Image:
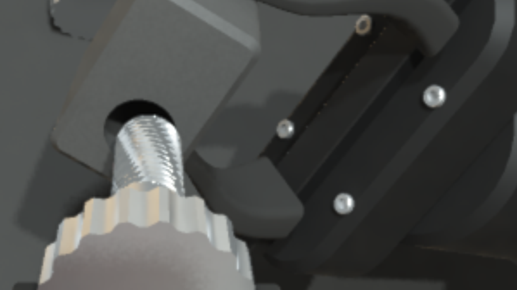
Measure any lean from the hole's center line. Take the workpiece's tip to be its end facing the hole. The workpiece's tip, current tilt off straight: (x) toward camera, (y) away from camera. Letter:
y

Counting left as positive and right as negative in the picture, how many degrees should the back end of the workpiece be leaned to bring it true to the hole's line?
4°

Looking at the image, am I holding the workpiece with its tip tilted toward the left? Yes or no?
Yes

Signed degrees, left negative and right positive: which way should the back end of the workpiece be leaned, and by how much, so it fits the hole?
-4°

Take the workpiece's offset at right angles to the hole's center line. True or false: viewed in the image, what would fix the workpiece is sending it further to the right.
False

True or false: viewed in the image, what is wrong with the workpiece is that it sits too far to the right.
True
